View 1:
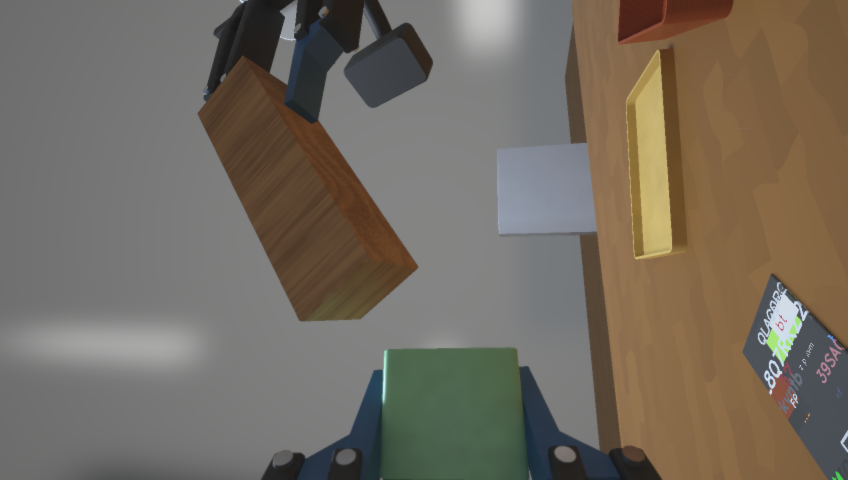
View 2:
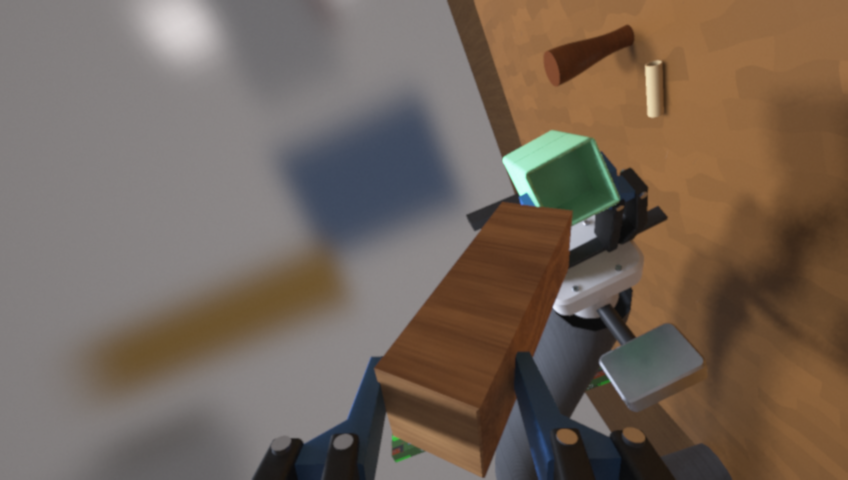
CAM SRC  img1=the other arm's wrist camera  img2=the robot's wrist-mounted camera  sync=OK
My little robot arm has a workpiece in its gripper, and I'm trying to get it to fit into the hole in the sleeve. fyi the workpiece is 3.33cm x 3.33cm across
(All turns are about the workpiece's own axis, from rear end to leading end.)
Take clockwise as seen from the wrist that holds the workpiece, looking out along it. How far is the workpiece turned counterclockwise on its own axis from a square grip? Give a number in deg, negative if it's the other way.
4

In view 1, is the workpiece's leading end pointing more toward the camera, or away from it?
toward
